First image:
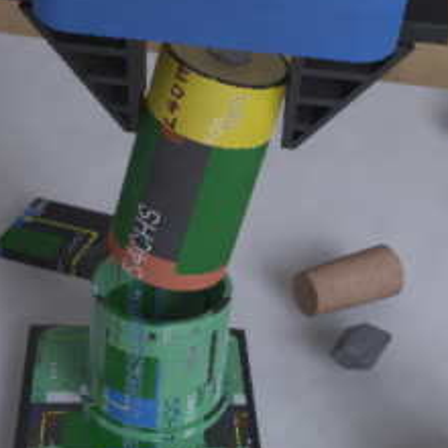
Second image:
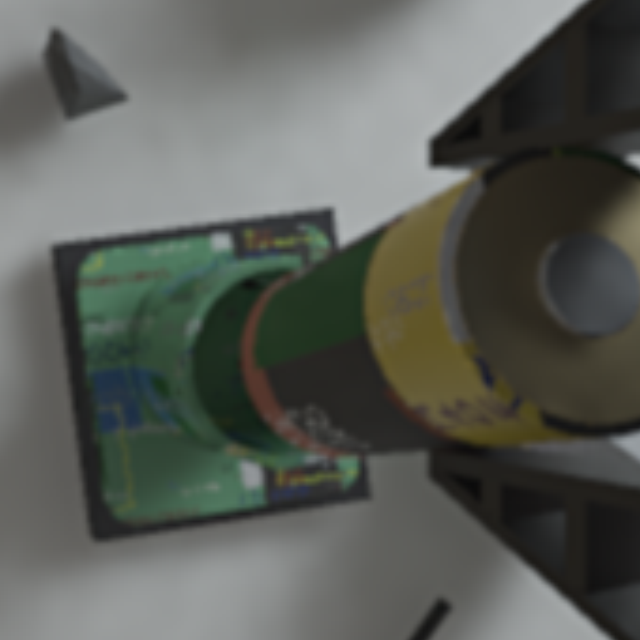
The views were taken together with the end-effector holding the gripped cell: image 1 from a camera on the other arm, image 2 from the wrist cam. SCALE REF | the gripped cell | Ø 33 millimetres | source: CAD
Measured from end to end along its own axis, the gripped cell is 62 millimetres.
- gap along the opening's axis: 12.8 mm
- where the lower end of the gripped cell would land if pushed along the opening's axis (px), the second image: (304, 356)
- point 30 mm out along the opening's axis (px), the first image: (169, 189)
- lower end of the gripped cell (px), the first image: (167, 252)

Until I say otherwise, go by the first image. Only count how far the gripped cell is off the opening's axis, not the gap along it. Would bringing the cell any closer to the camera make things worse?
Yes

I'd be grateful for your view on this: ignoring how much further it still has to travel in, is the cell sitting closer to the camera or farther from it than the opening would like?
closer
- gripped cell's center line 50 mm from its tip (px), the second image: (520, 305)
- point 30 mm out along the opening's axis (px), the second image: (359, 373)
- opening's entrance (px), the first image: (162, 283)

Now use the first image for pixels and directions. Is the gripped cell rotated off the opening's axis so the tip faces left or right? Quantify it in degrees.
left, 11°

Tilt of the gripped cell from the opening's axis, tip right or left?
left

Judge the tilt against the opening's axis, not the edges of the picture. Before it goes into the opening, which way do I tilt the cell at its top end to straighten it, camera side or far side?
Far side

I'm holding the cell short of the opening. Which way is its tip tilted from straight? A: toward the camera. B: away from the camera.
B
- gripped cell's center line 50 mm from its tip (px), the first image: (216, 92)

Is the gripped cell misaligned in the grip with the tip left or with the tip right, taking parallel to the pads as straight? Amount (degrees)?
left, 11°
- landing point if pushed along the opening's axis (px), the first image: (164, 291)
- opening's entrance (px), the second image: (283, 362)
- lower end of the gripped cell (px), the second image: (335, 360)
